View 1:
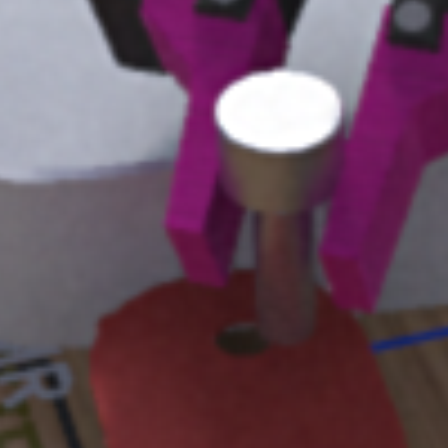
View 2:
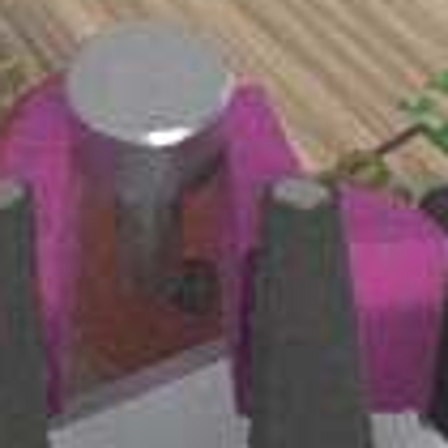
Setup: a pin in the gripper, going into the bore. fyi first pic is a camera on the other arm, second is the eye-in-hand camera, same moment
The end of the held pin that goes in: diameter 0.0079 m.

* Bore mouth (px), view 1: [244, 335]
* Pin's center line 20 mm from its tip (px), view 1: [283, 210]
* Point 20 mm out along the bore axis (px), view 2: [203, 192]
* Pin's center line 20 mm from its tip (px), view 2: [148, 175]
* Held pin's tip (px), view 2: [148, 274]

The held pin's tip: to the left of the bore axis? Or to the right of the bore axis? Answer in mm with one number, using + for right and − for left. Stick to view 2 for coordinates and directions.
-6.0

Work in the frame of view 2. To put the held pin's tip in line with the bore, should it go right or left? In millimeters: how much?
Right, 6.0 mm

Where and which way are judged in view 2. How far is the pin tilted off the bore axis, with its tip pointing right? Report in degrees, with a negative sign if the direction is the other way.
0
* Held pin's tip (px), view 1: [286, 325]
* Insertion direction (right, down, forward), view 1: [-0.03, 0.76, 0.65]
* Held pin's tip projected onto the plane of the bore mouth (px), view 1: [286, 342]
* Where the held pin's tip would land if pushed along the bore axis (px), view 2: [148, 287]
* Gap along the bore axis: 3.2 mm
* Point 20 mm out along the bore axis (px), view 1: [239, 222]
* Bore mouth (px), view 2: [197, 286]
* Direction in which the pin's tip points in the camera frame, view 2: [0.00, 0.74, 0.67]
